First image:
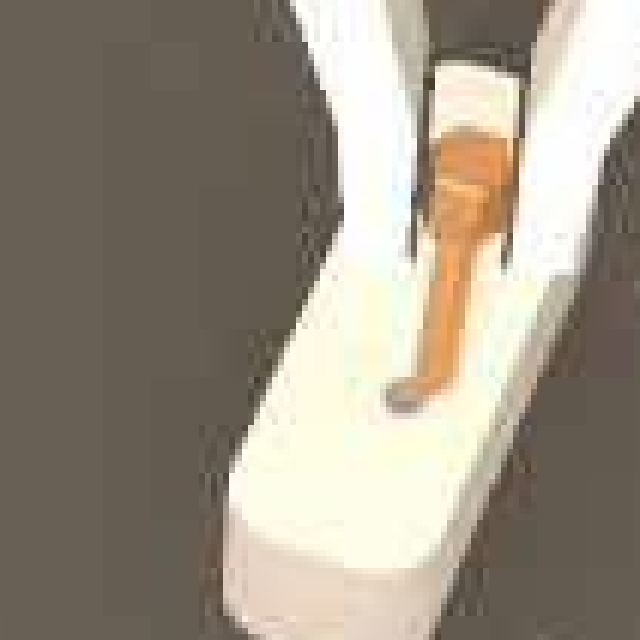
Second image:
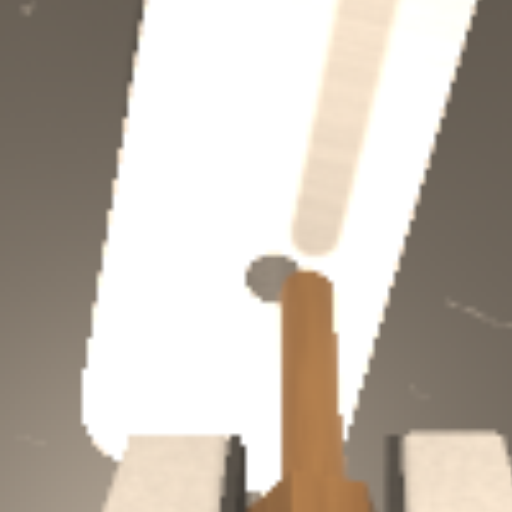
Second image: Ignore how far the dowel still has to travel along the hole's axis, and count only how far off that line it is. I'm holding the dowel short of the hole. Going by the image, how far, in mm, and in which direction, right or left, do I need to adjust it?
3.2 mm, left
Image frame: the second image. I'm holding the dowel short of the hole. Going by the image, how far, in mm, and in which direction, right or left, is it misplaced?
3.2 mm, right
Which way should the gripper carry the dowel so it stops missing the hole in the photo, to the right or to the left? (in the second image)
It should carry it to the left.
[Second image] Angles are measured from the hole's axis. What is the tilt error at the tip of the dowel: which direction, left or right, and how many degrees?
Left, 2°
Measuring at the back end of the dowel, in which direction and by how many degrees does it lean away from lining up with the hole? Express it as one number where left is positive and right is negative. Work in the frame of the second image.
-2°
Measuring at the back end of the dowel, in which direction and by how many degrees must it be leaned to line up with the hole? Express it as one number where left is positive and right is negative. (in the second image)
+2°
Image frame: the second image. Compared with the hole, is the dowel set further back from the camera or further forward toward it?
Further forward
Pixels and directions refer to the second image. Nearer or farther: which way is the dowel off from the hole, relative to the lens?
Nearer
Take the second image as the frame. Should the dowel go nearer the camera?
No
